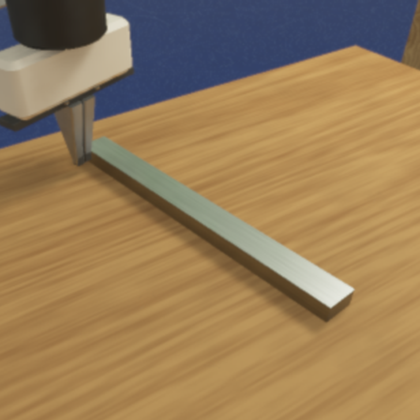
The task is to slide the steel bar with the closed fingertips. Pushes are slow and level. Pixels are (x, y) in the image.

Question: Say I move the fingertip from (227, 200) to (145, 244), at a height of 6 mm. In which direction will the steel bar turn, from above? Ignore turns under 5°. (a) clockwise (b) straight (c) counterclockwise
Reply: a
